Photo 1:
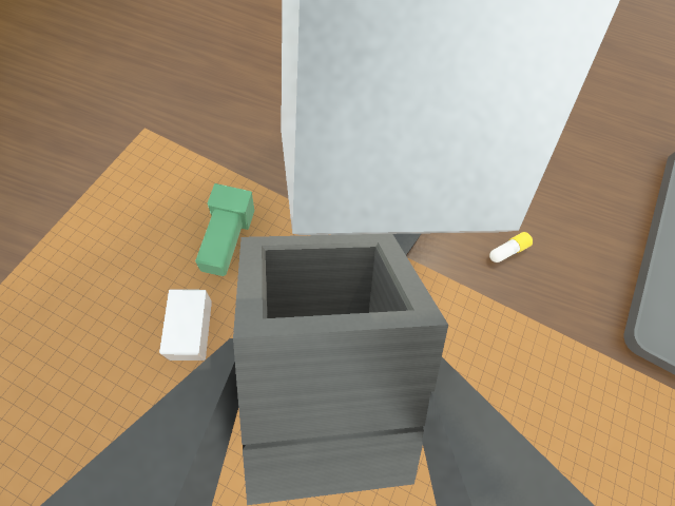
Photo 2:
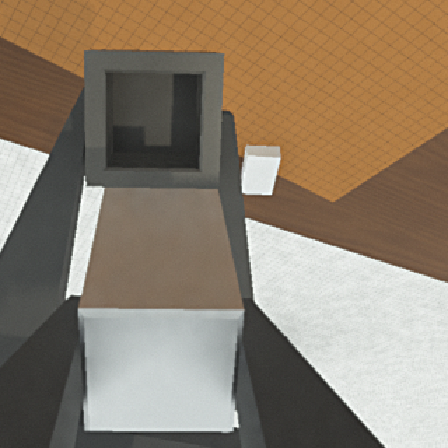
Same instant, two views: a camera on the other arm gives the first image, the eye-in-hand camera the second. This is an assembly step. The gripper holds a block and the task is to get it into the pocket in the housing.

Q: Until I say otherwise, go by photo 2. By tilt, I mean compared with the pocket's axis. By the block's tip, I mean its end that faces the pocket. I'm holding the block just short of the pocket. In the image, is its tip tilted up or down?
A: Up

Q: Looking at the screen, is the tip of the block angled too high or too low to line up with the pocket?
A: Too high

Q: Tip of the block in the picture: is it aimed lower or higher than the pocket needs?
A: higher

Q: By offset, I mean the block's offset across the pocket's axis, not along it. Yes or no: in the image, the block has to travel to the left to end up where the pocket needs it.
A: Yes

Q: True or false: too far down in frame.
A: True

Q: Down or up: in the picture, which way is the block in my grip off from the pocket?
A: down

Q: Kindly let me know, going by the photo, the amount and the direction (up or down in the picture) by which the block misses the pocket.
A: Down, 21.6 mm
